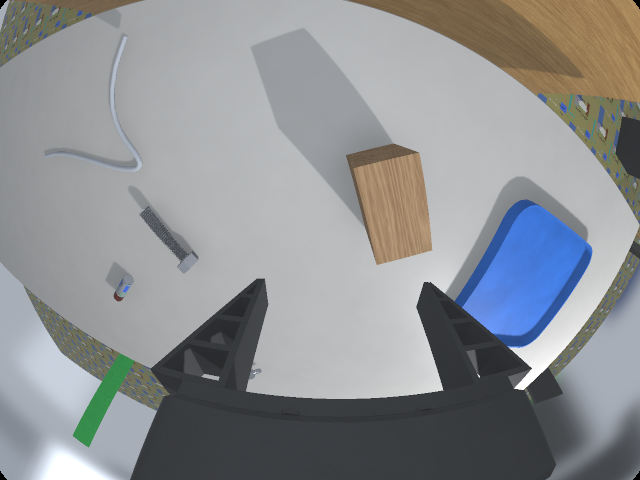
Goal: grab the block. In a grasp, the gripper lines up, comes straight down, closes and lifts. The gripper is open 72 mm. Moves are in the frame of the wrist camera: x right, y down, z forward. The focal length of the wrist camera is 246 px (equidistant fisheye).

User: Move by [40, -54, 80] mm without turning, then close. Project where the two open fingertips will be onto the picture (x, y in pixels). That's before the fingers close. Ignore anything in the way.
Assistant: [340, 201] and [426, 206]

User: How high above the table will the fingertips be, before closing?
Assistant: 44 mm

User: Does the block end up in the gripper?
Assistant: Yes.
